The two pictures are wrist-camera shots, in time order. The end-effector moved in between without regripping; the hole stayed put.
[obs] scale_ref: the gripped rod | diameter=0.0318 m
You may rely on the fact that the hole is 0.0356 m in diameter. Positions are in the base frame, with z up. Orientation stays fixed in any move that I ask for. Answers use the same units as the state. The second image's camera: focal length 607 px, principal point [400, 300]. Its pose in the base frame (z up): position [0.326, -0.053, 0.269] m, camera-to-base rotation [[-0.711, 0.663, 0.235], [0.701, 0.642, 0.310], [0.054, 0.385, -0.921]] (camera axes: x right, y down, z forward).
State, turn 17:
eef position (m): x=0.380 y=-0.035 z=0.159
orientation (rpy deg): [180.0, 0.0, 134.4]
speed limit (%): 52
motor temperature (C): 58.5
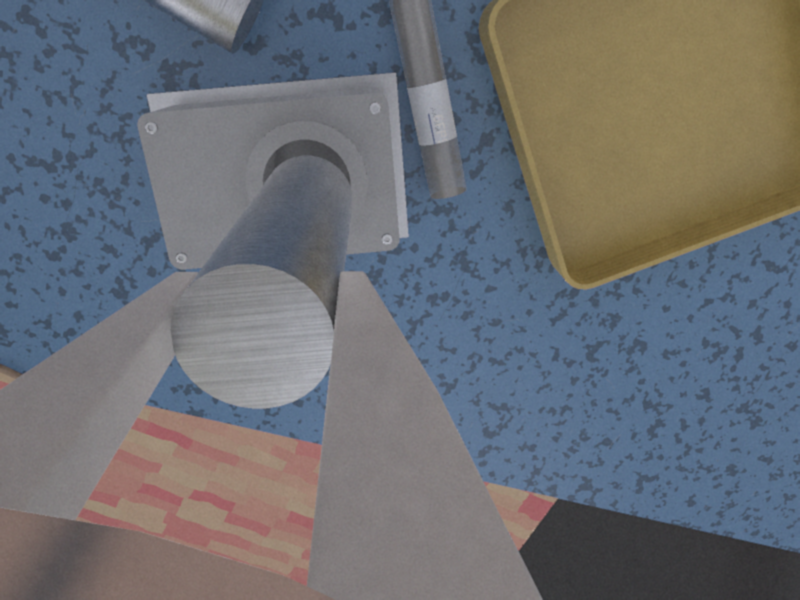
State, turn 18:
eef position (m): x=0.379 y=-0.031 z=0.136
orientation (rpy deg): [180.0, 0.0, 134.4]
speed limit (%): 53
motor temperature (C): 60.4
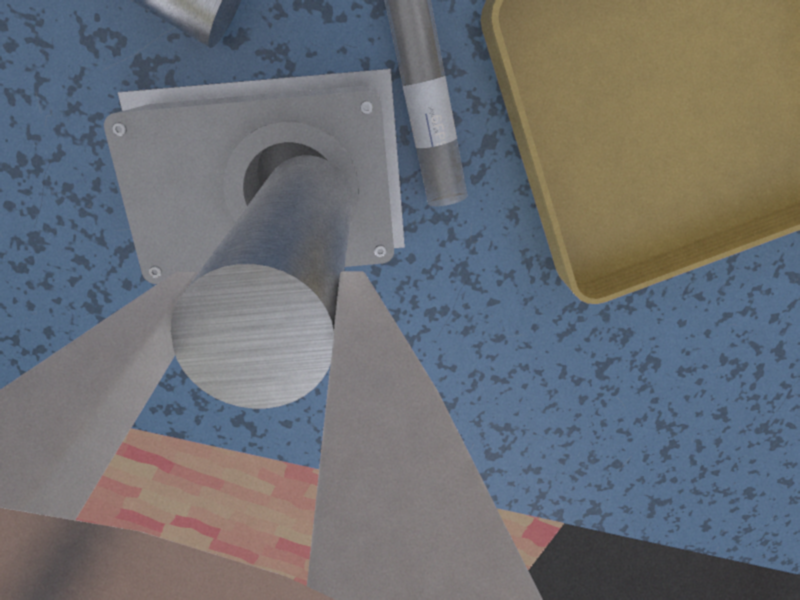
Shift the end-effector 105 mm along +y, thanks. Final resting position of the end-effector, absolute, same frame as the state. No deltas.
x=0.379 y=0.074 z=0.136
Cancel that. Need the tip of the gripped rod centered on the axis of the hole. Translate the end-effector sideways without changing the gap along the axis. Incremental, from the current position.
x=0.004 y=-0.006 z=0.000
